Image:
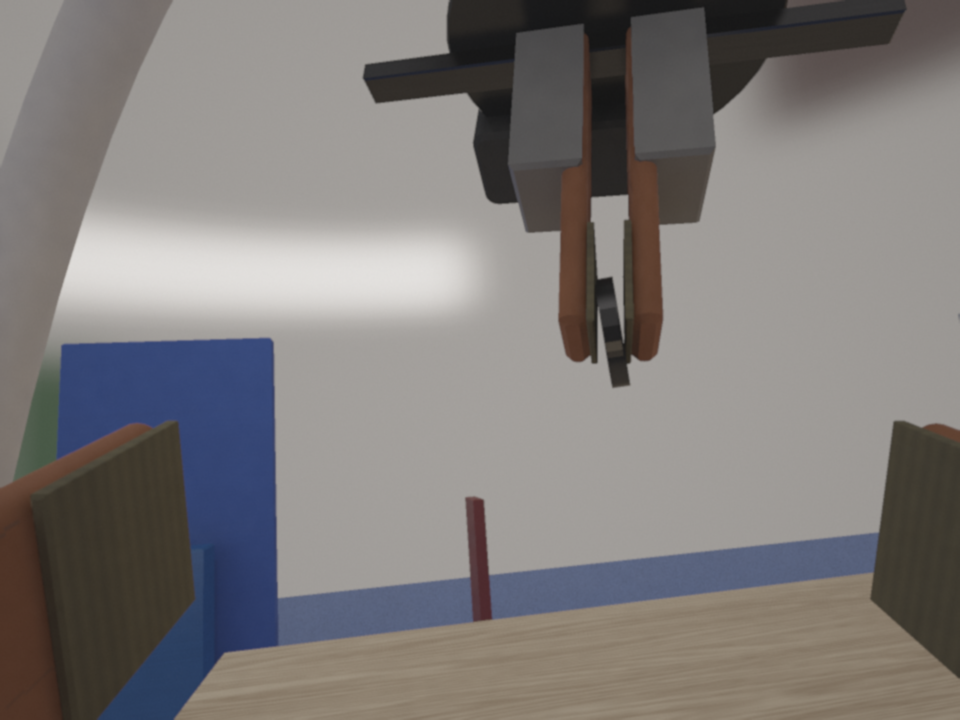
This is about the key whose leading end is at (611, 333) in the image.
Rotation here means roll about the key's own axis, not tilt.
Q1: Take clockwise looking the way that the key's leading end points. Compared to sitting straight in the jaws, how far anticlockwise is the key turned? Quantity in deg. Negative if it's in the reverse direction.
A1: -8
